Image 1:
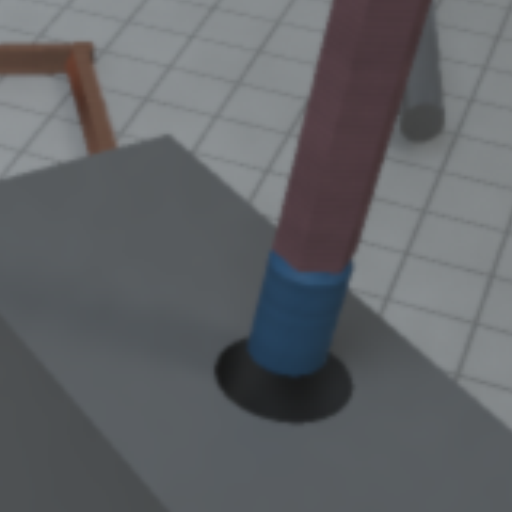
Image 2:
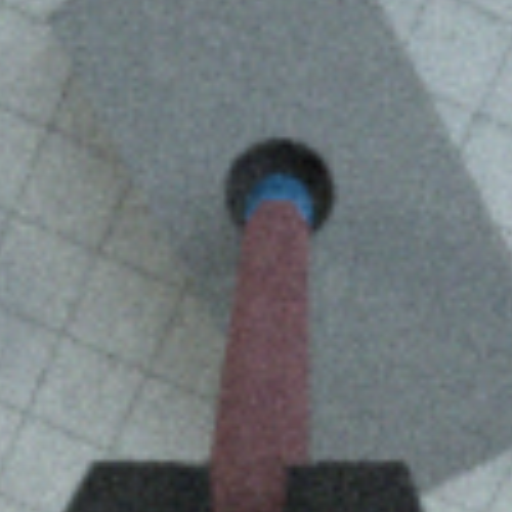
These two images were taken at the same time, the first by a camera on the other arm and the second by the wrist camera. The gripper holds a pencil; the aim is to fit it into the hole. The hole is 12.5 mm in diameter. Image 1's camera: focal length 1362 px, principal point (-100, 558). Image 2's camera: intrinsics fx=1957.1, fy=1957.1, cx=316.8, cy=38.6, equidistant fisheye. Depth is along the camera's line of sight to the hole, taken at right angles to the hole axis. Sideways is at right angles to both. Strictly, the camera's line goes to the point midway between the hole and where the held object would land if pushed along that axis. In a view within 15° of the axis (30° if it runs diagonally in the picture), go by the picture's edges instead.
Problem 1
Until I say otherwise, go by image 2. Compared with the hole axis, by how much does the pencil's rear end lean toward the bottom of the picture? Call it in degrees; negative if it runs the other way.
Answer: 0
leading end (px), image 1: (284, 358)
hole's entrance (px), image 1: (283, 377)
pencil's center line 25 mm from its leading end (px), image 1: (353, 107)
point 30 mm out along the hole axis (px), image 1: (367, 69)
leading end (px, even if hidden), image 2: (279, 204)
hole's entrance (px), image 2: (279, 192)
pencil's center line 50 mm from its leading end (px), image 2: (269, 330)
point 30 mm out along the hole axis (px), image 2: (274, 258)
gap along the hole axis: 1.4 mm
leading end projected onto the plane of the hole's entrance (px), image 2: (279, 201)
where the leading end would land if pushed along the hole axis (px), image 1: (281, 370)
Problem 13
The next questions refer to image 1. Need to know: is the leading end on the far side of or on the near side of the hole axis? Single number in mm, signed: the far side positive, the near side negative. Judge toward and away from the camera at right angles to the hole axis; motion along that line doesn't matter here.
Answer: 1.0
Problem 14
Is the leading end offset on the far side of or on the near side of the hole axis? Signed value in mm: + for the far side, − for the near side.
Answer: 1.0
